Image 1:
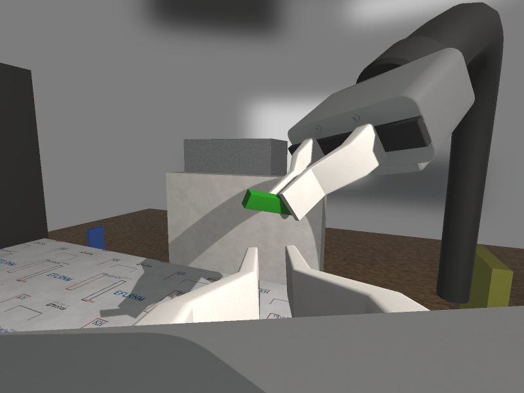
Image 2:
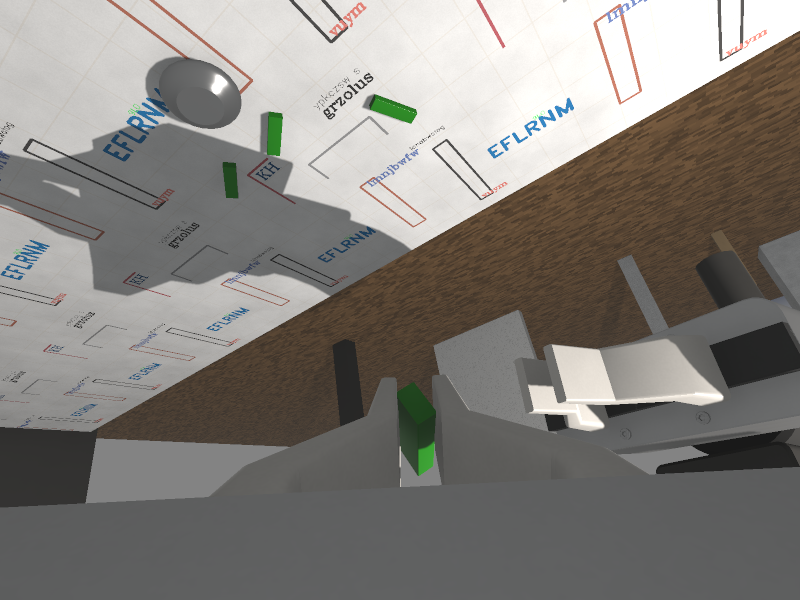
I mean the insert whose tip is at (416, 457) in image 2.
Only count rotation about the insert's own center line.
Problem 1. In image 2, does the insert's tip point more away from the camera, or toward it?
Away
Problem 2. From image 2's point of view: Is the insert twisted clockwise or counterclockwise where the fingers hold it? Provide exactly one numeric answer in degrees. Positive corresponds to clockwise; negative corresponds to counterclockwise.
-31
